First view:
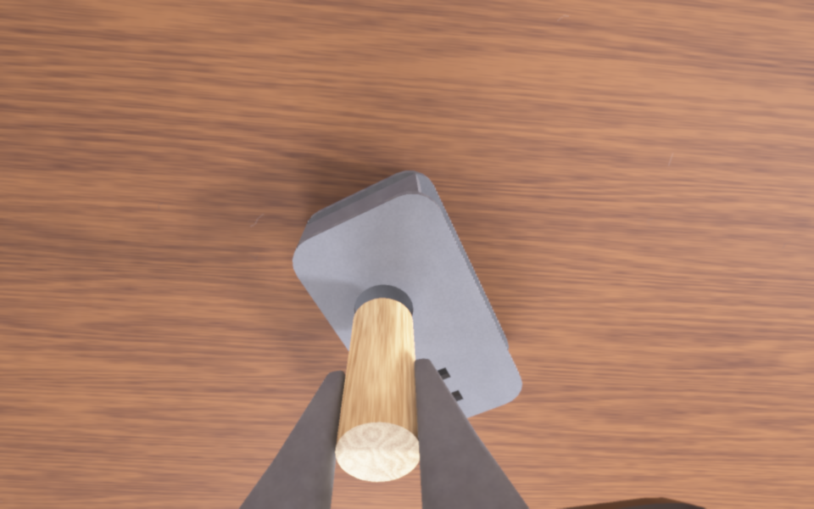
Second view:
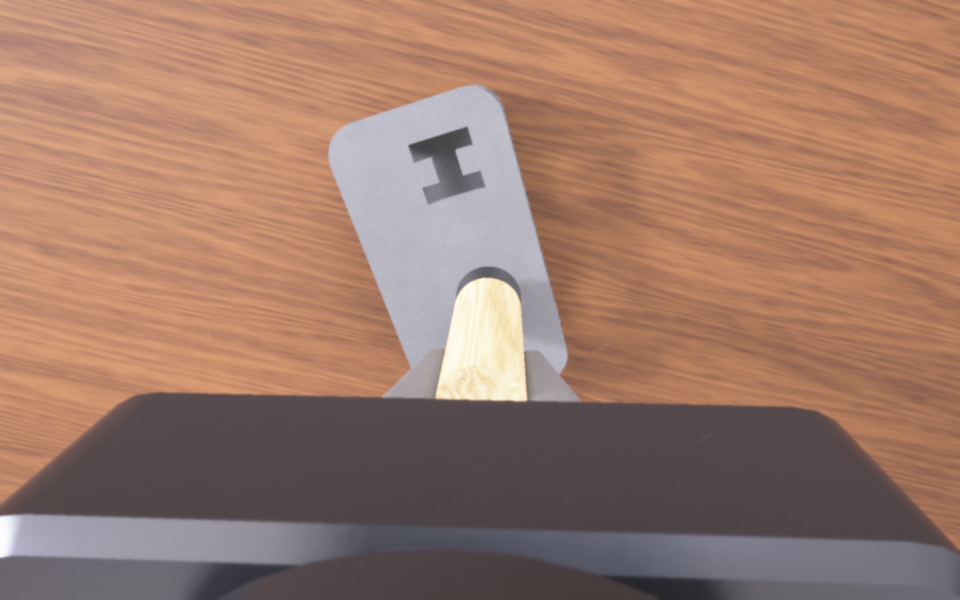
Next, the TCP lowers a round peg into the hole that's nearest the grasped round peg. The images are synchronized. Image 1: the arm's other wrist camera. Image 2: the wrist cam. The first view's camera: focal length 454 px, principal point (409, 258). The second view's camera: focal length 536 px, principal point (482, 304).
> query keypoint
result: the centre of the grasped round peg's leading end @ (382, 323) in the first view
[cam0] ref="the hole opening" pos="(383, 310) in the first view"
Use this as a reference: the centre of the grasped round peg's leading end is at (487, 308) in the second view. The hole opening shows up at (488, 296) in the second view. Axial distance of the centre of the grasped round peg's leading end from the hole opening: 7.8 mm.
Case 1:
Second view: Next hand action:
It's lined up and straight, so slide it straight in.
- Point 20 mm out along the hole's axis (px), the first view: (382, 349)
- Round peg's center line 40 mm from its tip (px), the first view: (379, 425)
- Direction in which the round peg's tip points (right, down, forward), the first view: [-0.03, -0.46, 0.89]
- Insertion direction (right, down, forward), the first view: [-0.03, -0.46, 0.89]
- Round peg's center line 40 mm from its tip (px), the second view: (482, 384)
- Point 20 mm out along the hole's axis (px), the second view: (486, 326)
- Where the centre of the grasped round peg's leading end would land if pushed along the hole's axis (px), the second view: (488, 298)
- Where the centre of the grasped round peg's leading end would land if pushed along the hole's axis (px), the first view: (383, 309)

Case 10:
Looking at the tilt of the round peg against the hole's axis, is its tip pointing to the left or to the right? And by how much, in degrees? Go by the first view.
0°
